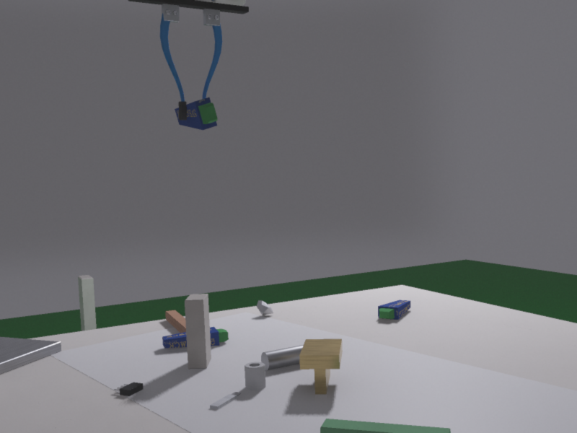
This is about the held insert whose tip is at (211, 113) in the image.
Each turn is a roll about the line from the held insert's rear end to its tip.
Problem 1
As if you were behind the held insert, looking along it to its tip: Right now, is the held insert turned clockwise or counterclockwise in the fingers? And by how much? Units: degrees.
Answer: 16.1° clockwise

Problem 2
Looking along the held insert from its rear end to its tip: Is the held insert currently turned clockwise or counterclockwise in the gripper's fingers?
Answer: Clockwise
